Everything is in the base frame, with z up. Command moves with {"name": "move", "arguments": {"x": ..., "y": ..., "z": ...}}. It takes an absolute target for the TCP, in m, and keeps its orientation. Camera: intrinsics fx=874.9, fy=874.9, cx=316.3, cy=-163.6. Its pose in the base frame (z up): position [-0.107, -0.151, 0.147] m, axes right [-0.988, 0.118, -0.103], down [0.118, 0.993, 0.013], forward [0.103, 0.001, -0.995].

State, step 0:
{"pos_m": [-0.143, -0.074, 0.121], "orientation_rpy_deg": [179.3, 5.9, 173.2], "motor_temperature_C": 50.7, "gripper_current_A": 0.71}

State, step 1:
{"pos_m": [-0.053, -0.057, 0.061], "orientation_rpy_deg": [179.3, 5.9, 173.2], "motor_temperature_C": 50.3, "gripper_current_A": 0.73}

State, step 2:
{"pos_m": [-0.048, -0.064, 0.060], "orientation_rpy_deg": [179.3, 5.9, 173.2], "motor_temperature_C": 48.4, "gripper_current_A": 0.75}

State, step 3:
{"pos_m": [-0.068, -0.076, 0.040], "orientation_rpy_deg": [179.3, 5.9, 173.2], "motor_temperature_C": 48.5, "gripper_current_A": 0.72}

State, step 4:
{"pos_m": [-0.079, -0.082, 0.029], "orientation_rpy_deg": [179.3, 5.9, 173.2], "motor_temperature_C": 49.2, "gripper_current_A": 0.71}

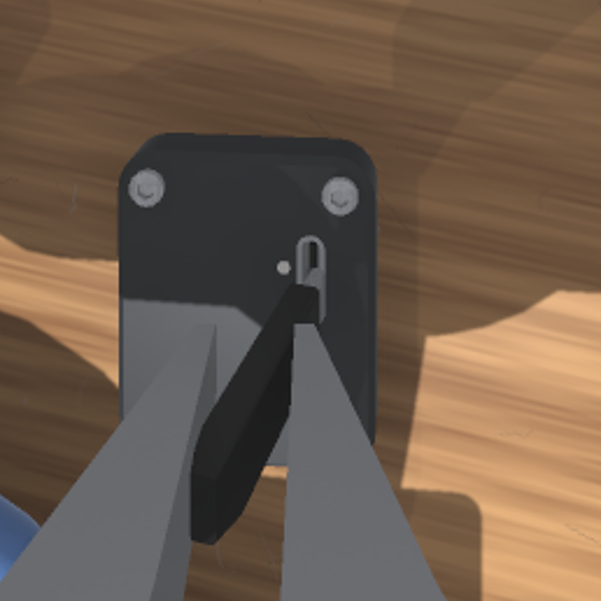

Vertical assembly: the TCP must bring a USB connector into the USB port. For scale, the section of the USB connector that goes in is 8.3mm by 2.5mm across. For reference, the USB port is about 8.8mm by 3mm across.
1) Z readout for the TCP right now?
0.029
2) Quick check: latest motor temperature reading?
49.2 C
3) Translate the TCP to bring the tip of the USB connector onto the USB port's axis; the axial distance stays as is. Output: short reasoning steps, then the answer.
Now at [-0.079, -0.082, 0.029]
Move by [0.001, -0.003, 0.000]
x: -0.079 + 0.001 = -0.078
y: -0.082 - 0.003 = -0.085
z: 0.029 + 0.000 = 0.029
=> {"name": "move", "arguments": {"x": -0.078, "y": -0.085, "z": 0.029}}
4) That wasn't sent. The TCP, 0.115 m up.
{"name": "move", "arguments": {"x": -0.079, "y": -0.082, "z": 0.144}}
